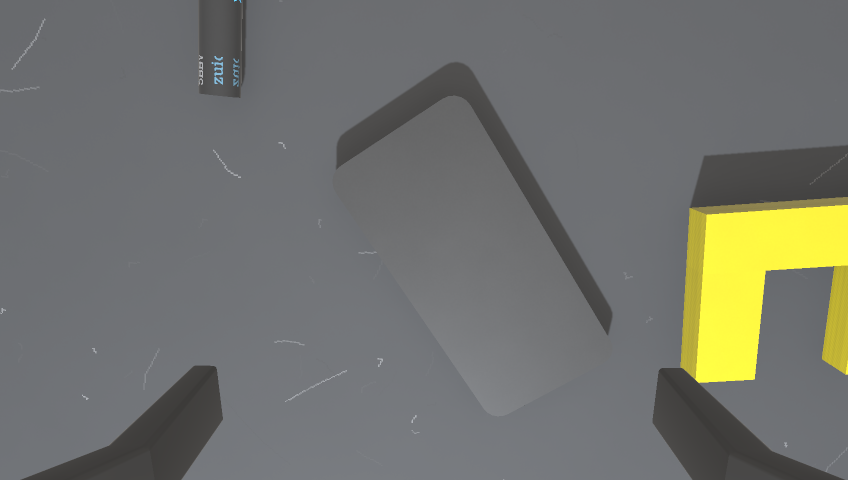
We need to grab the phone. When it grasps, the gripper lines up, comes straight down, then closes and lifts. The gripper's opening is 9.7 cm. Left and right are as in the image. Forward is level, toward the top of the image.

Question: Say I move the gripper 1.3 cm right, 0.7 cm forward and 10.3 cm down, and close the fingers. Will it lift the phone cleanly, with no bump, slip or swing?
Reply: No

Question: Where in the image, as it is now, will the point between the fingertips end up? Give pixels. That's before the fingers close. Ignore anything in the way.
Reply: [467, 244]

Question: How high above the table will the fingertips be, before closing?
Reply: 1.5 cm

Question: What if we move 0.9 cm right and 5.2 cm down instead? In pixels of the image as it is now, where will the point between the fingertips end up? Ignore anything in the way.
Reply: [464, 306]

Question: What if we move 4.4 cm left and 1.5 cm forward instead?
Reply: [232, 333]

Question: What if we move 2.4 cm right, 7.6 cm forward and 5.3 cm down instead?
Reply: [521, 57]
